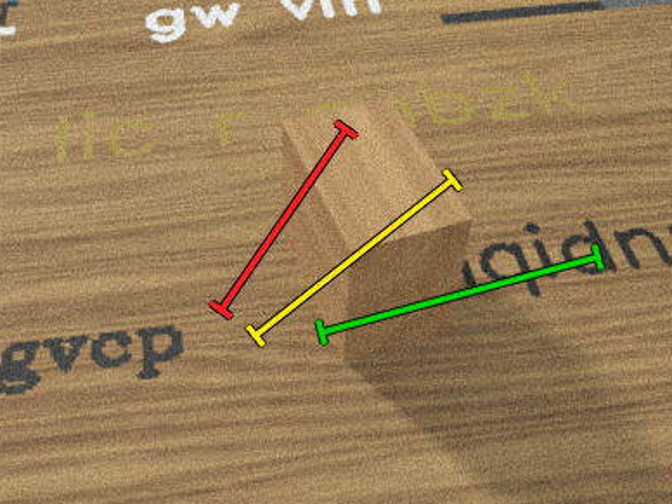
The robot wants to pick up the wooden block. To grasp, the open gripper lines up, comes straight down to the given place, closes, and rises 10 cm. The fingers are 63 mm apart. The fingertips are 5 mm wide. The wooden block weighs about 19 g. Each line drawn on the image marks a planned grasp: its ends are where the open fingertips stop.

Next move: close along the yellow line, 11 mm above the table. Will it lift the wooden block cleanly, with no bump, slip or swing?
Yes.
